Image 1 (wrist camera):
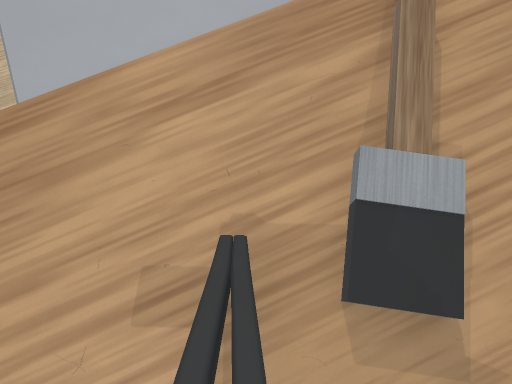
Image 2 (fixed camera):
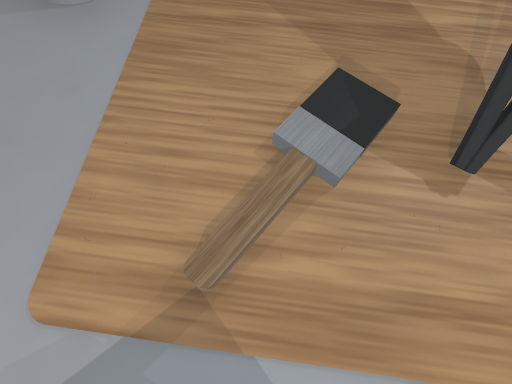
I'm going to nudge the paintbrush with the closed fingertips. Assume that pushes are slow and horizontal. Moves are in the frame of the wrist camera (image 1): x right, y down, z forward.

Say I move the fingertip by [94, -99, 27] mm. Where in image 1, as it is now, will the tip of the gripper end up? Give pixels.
[418, 47]

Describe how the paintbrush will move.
It slides, and turns clockwise by about 10° (seen from above).

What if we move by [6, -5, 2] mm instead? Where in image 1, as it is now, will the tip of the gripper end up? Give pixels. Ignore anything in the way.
[246, 234]

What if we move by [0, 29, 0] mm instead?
[233, 312]

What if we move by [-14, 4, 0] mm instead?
[201, 255]
